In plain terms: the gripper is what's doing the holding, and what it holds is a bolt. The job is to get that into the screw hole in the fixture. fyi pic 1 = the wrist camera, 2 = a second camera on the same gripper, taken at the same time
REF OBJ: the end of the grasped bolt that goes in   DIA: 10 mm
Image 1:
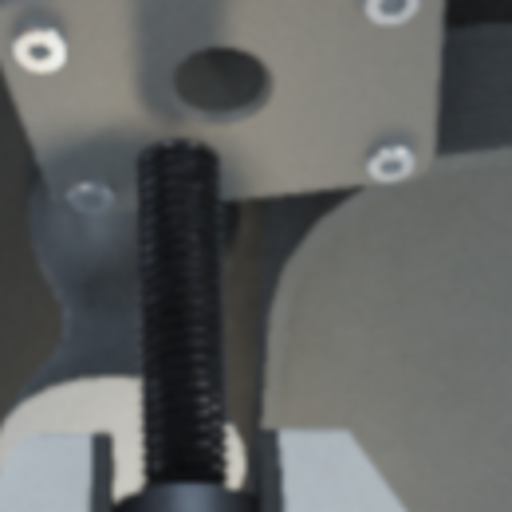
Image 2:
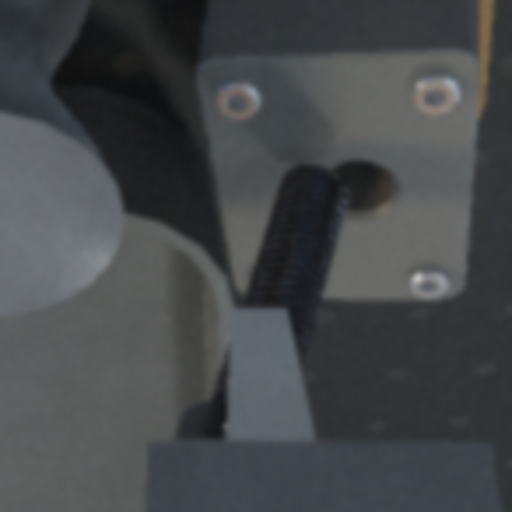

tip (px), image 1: [178, 159]
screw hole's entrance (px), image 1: [220, 87]
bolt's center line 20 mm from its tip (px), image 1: [181, 320]
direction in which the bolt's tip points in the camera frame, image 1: [-0.02, -0.97, 0.24]
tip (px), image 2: [315, 189]
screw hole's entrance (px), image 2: [357, 191]
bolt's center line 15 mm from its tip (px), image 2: [290, 272]
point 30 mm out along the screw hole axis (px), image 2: [345, 364]
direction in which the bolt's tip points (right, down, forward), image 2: [0.25, -0.85, 0.47]
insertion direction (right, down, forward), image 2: [0.11, -0.87, 0.48]
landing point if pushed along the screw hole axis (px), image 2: [317, 163]
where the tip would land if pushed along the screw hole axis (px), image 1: [177, 125]

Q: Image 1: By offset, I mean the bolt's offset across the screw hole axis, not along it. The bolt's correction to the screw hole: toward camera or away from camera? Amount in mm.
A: Toward camera, 5.9 mm.

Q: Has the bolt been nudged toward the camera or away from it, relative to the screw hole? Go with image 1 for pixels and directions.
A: Away from it

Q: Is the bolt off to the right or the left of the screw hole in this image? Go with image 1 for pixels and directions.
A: The left

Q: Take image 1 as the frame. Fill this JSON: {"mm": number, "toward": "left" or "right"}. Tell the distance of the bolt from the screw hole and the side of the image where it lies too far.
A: {"mm": 4.9, "toward": "left"}

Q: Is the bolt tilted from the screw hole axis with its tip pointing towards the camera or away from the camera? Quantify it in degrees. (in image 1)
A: 8° towards

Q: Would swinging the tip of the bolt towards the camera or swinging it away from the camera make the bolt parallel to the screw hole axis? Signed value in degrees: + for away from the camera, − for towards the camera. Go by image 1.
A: 8

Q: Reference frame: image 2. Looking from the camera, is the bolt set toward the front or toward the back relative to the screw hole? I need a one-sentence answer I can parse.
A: It is set toward the front.

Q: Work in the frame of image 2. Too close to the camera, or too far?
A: Too close.
